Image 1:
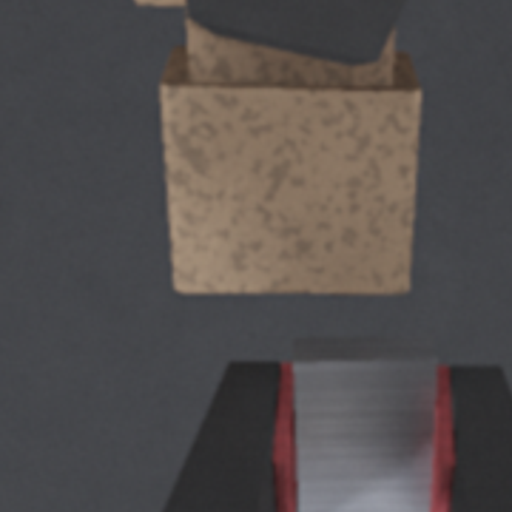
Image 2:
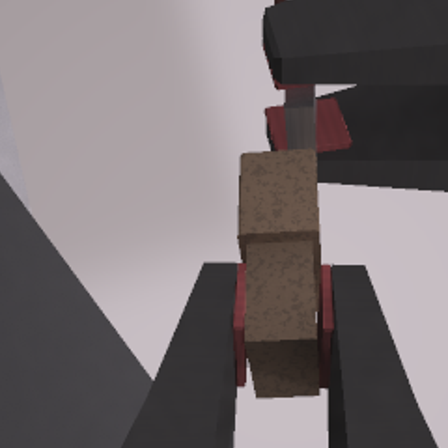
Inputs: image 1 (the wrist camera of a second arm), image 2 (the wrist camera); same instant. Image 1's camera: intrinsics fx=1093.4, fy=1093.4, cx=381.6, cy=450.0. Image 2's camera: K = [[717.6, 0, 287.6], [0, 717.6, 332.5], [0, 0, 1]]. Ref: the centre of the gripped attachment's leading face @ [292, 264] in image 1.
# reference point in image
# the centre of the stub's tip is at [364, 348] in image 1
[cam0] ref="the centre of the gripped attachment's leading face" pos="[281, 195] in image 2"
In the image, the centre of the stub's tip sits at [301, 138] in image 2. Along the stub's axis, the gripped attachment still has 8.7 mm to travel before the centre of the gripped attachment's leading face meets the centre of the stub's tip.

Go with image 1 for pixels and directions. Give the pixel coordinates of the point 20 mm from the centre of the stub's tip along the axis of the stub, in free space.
[364, 182]
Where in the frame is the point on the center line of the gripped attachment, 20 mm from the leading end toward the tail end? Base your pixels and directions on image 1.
[292, 91]
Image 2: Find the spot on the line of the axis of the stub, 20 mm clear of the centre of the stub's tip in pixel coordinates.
[301, 208]
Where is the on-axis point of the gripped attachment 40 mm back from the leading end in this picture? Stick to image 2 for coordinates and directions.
[284, 349]
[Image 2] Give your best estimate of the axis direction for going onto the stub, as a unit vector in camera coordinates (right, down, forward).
[0.01, -0.84, 0.54]
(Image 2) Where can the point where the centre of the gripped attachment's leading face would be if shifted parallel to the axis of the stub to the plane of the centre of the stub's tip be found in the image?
[282, 166]
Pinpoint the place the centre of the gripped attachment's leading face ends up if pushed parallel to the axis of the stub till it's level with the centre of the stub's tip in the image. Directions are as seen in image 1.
[295, 332]
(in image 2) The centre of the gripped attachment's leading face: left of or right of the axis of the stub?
left
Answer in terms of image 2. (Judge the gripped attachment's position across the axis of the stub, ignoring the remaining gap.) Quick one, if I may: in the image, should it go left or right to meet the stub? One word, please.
right
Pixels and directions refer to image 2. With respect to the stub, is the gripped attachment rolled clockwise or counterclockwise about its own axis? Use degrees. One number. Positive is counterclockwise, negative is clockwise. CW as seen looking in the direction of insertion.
0
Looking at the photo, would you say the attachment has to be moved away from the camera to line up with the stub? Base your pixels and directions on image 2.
No
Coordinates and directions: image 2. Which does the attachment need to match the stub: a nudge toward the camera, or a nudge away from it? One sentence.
It needs a nudge toward the camera.
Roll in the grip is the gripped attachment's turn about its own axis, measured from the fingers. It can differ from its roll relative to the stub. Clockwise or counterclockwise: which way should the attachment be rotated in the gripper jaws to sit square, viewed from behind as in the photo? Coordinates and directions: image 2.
Clockwise
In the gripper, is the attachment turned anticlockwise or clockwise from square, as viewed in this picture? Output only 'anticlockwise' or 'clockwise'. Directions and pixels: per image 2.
anticlockwise
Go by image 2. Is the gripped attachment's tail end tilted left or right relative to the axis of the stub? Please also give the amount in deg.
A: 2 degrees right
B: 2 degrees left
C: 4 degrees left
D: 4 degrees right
A
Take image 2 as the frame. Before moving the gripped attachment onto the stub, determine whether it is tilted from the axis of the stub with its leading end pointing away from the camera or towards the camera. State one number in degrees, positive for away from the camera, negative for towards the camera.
2
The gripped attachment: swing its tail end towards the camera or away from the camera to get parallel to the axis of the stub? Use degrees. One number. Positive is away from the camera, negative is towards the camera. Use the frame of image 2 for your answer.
2
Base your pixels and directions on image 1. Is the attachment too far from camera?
Yes
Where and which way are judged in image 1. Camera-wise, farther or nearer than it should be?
Farther
